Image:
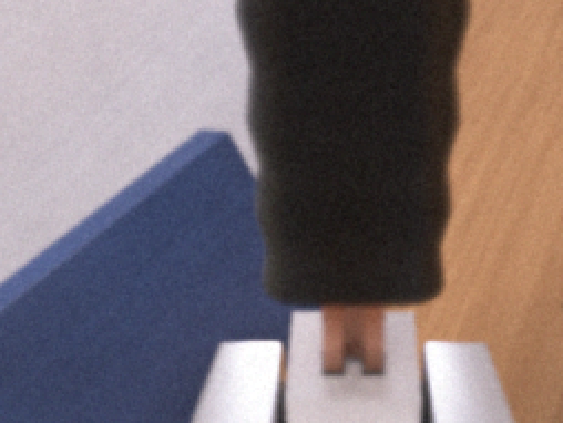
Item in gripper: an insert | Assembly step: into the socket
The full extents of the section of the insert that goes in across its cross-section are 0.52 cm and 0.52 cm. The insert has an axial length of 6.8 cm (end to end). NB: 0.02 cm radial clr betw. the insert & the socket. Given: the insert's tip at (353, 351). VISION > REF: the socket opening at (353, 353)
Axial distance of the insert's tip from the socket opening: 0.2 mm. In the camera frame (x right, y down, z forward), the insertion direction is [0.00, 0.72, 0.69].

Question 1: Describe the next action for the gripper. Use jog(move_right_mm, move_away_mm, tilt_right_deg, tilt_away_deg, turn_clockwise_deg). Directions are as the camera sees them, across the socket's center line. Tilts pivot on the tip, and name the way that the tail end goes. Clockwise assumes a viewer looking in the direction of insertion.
jog(0.0, -0.1, 0, 0, 0)
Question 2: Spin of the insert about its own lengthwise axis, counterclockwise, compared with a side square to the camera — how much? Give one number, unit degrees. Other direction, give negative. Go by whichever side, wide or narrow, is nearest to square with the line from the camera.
0
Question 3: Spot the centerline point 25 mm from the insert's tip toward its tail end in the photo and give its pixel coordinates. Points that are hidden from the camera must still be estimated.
(353, 84)
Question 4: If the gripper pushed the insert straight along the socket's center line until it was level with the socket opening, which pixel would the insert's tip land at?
(353, 352)
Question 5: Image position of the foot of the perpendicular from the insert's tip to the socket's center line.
(353, 352)
